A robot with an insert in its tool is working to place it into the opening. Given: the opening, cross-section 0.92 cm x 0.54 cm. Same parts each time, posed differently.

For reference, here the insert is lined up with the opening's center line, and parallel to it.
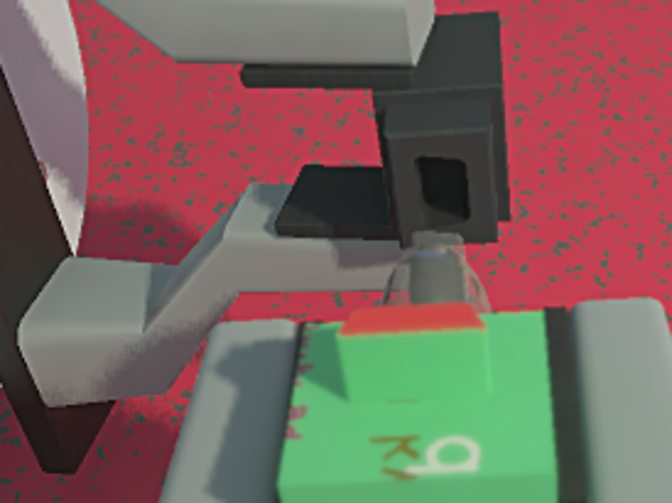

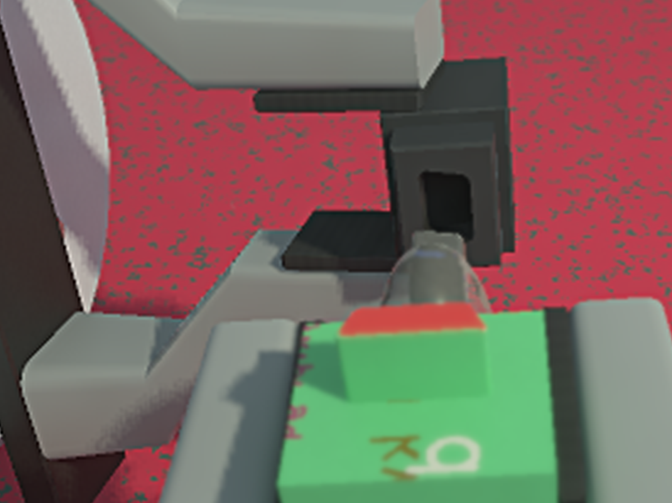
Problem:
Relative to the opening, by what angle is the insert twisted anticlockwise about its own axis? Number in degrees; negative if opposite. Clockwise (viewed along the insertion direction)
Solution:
0
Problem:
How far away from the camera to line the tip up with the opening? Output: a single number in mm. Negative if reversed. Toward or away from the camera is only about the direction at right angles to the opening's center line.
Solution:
0.0
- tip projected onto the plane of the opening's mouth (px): (446,209)

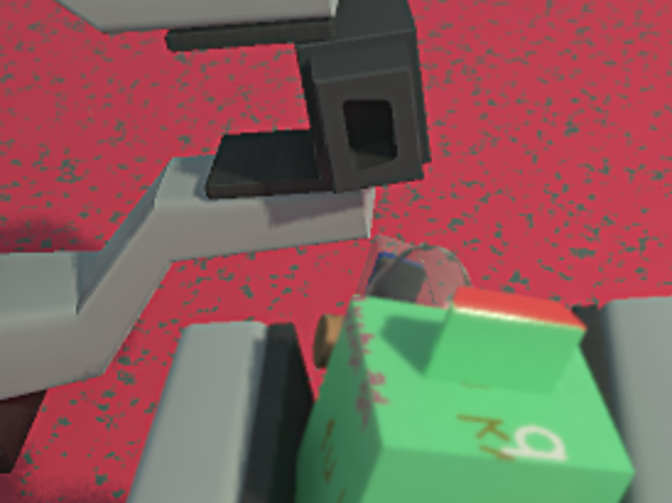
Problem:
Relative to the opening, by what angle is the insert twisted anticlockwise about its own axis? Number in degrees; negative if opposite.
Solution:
-24
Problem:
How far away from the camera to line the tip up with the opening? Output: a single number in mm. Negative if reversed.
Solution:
-2.0
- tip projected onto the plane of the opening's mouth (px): (364,150)

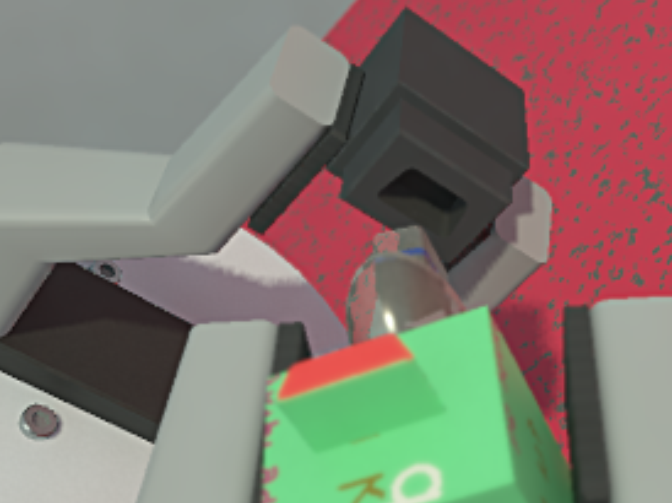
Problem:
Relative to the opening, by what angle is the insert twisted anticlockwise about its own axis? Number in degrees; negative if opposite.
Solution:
-32
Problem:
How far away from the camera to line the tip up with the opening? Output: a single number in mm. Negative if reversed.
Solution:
1.2
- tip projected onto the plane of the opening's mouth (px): (415,191)

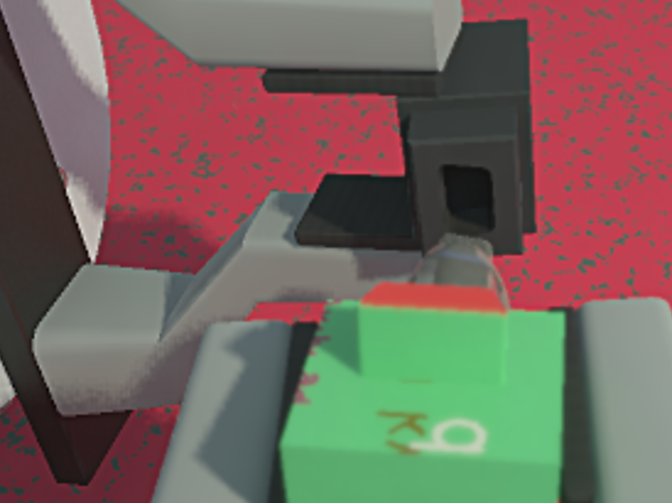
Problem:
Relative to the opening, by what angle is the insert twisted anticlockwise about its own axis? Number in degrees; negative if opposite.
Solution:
-5
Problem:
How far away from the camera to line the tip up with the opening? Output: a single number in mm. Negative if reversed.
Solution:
-1.8
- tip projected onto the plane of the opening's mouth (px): (469,216)
